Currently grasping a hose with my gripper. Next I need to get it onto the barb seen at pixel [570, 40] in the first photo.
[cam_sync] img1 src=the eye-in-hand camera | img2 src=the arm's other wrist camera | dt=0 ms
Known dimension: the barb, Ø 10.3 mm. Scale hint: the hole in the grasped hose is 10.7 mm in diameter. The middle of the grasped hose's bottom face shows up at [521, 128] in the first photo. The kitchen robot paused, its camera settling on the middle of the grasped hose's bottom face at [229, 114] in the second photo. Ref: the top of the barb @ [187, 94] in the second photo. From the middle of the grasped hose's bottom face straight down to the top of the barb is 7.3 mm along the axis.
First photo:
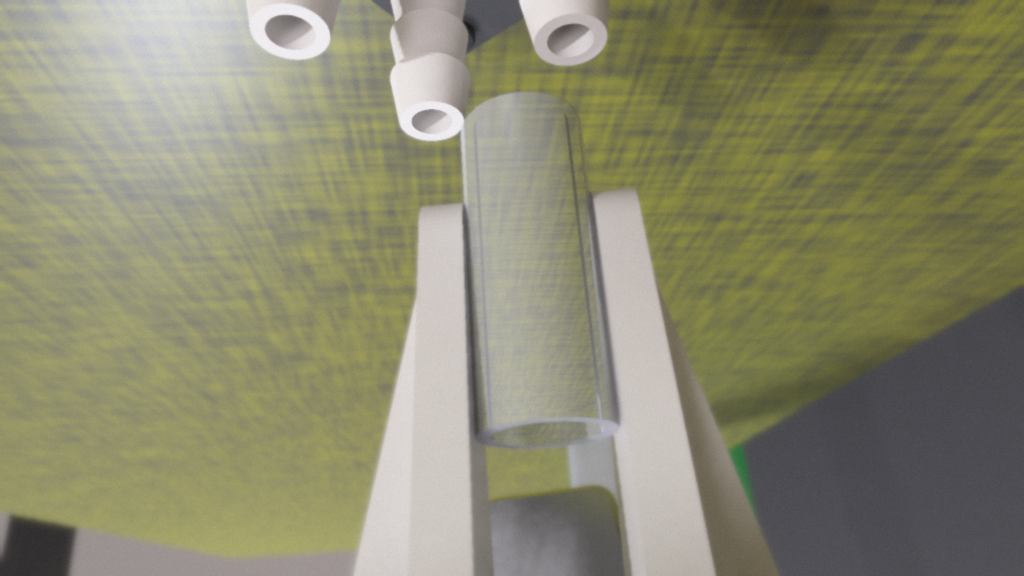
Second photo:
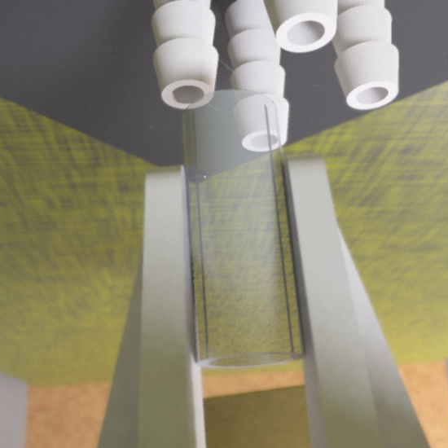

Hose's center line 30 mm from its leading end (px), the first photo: [543, 386]
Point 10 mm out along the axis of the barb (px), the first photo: [579, 115]
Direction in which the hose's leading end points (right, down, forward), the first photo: [-0.06, -0.92, 0.39]
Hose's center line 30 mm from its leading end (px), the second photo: [247, 323]
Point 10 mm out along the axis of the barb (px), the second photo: [191, 152]
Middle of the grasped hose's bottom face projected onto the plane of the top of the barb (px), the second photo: [226, 71]
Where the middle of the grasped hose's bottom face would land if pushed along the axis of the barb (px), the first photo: [516, 77]
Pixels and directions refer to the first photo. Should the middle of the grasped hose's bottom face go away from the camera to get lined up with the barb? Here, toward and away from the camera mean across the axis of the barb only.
No
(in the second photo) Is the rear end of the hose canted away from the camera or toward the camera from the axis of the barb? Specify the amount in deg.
0 degrees
